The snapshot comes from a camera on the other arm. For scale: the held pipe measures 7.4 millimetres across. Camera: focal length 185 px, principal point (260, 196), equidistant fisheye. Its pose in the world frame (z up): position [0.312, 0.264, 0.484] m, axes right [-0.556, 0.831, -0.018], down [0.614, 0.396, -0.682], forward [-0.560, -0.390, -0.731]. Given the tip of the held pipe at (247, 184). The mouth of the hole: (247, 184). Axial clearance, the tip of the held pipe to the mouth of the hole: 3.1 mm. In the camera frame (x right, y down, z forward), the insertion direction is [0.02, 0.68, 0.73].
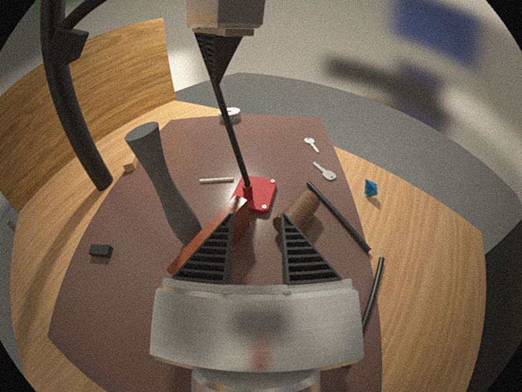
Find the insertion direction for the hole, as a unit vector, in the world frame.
[0.00, 0.00, -1.00]
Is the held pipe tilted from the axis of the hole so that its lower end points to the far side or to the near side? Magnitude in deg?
15° to the near side
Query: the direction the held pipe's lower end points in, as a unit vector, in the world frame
[0.07, 0.32, -0.94]
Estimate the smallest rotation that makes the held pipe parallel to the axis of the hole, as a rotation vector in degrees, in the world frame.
[-19, 4, 0]
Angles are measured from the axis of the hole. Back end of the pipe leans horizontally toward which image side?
Left
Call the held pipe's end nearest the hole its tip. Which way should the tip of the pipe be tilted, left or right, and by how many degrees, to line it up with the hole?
Left, 12 degrees
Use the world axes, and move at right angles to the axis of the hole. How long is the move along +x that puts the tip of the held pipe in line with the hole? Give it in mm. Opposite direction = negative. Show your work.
Move right ≈ -1.0 mm, along [-0.65, 0.76, 0.00]
Move to the far side ≈ 2.2 mm, along [-0.76, -0.65, 0.00]
x: -1.0 × -0.65 + 2.2 × -0.76 = -1.0 mm
Answer: -1.0
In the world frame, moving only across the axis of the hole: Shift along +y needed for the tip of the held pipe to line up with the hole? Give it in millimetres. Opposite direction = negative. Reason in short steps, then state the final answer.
Move right ≈ -1.0 mm, along [-0.65, 0.76, 0.00]
Move to the far side ≈ 2.2 mm, along [-0.76, -0.65, 0.00]
y: -1.0 × 0.76 + 2.2 × -0.65 = -2.2 mm
Answer: -2.2
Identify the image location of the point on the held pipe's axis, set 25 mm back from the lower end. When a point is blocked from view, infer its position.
(241, 165)
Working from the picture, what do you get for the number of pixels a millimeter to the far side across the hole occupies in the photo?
0.6
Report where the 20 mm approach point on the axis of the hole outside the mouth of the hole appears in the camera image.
(245, 172)
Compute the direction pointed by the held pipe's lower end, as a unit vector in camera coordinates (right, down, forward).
[0.25, 0.81, 0.53]
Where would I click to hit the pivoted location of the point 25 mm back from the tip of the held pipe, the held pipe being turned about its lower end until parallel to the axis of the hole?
(246, 167)
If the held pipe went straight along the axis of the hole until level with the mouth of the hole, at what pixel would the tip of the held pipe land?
(248, 186)
